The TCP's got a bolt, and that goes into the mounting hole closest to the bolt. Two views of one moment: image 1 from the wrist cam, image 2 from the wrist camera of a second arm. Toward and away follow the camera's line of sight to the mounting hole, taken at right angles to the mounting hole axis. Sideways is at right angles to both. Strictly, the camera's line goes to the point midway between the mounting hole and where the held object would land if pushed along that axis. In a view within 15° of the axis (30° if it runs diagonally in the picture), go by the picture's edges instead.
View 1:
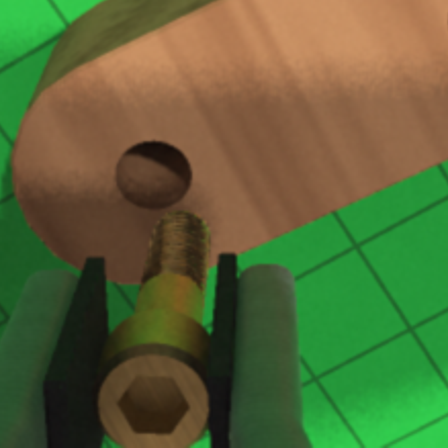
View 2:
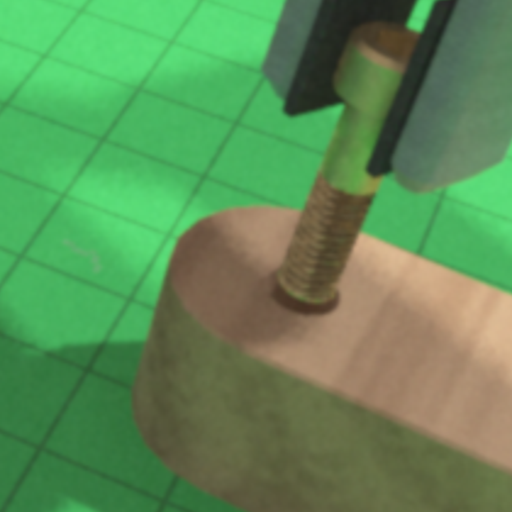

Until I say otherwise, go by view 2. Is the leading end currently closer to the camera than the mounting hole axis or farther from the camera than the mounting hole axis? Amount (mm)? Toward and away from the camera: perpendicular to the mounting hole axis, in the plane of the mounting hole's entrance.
Closer, 4 mm
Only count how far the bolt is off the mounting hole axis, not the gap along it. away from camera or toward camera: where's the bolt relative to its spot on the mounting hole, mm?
toward camera, 4 mm
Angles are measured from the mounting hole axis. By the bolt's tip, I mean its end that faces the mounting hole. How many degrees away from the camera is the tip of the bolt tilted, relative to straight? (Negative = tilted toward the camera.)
-6°
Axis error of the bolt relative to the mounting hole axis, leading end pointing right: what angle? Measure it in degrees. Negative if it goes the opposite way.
-2
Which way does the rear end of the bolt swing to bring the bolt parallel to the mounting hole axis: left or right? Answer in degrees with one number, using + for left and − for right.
2
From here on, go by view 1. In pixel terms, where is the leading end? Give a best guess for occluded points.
(181, 237)
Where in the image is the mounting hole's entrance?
(153, 175)
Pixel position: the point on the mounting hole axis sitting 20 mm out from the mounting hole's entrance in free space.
(132, 318)
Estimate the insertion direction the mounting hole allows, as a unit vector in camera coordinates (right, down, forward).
[-0.03, -0.29, 0.96]
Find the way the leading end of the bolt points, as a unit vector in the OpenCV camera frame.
[0.00, -0.18, 0.98]
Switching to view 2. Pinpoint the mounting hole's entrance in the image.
(302, 290)
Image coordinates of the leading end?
(305, 285)
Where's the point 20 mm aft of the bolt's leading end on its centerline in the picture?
(387, 81)
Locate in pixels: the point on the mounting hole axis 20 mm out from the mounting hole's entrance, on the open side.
(367, 104)
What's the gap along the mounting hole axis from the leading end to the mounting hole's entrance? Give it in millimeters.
4 mm
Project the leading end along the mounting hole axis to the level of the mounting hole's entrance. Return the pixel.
(293, 320)
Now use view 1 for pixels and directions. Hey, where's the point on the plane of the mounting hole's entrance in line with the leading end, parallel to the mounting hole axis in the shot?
(184, 211)
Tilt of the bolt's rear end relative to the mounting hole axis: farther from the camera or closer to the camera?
Closer
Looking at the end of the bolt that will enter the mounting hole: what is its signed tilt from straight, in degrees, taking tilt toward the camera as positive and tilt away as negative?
-6°
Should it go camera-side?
Yes.
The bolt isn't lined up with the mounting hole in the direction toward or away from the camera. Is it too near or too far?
Too far
